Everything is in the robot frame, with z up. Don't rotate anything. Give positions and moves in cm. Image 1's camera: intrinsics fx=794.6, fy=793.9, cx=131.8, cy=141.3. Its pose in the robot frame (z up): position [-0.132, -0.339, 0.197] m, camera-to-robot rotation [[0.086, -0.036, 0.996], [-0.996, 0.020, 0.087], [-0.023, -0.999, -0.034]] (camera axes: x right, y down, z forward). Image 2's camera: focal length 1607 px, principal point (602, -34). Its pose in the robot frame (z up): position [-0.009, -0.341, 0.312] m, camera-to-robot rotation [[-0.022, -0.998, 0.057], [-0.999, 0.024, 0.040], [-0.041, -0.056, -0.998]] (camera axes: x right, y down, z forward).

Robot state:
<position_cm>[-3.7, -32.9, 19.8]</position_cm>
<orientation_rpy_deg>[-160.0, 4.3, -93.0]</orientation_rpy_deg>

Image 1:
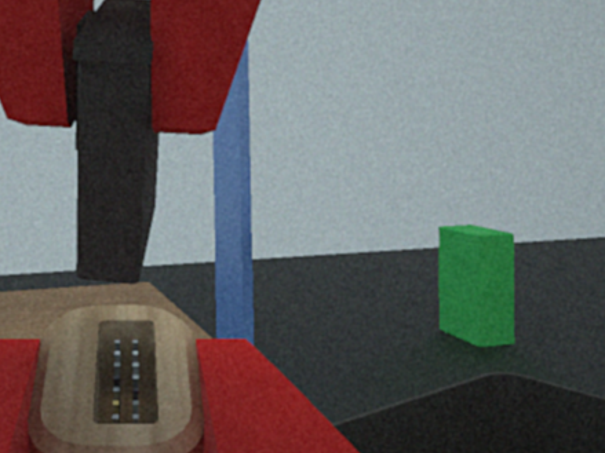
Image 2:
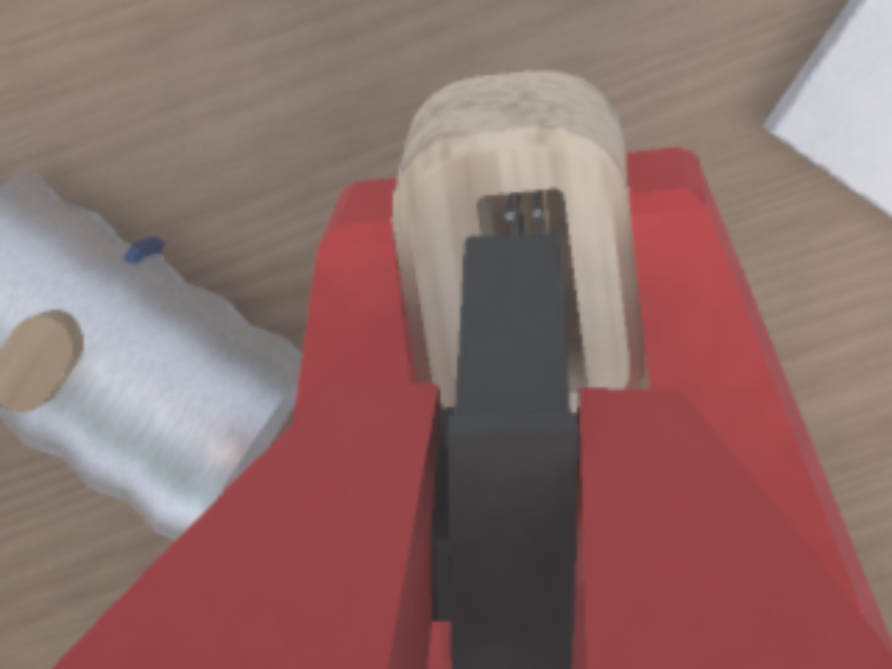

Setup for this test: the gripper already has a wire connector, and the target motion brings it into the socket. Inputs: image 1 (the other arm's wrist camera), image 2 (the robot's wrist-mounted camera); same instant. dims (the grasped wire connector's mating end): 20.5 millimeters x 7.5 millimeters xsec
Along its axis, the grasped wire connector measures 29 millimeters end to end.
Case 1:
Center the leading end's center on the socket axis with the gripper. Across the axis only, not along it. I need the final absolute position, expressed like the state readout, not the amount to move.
[-4.1, -33.0, 19.6]

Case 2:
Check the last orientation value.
[-160.0, 4.3, -93.0]
